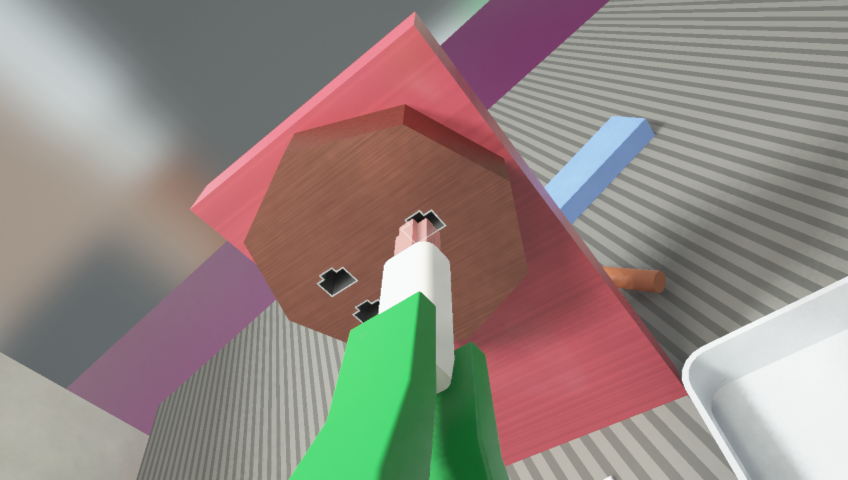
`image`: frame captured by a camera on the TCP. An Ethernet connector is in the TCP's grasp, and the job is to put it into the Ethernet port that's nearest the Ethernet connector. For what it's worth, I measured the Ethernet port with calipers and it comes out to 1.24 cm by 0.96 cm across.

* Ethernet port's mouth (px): [423, 227]
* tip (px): [417, 234]
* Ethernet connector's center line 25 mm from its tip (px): [415, 289]
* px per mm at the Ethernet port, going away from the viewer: 2.4
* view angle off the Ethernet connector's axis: 35°
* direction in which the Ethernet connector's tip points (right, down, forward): [0.02, -0.58, 0.81]

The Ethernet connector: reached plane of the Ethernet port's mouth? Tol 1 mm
no
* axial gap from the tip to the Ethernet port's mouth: 19.3 mm
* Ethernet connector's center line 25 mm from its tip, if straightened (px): [415, 289]
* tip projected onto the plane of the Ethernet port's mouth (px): [419, 201]

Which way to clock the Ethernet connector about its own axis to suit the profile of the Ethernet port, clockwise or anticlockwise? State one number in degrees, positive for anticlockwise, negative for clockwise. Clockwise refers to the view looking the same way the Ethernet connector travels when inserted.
0

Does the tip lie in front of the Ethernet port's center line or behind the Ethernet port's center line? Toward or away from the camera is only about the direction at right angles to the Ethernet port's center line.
in front

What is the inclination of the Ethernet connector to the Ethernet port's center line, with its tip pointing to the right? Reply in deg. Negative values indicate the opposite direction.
0
